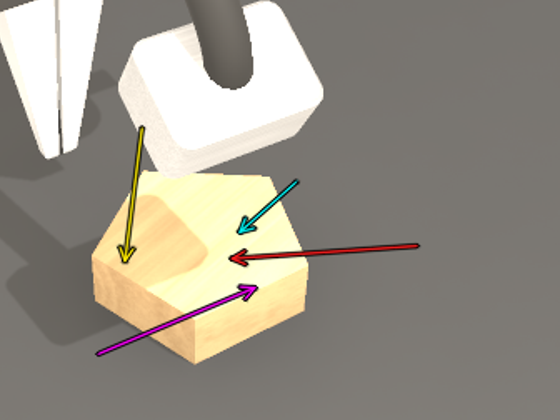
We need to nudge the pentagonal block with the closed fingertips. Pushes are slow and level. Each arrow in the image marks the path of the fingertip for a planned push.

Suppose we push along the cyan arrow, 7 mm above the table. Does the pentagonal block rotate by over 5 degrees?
No
